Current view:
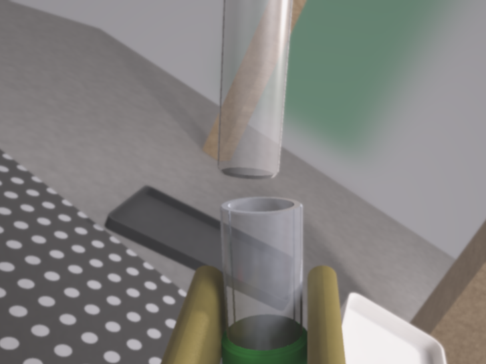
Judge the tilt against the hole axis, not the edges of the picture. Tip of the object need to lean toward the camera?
Yes
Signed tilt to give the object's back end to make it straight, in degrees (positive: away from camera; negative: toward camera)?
+3.5°
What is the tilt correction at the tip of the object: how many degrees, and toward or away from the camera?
3.5° toward the camera
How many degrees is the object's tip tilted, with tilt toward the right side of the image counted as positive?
-5.4°
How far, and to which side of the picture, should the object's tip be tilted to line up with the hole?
5.4° to the right
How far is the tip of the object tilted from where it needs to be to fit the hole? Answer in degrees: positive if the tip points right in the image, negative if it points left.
-5.4°
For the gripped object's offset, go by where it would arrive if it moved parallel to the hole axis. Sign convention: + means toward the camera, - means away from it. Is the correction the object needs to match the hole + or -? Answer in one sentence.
The correction is +.
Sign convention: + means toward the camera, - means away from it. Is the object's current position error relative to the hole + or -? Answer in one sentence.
The error is -.
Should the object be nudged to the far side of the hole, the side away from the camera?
No
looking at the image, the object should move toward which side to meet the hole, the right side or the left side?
the right side
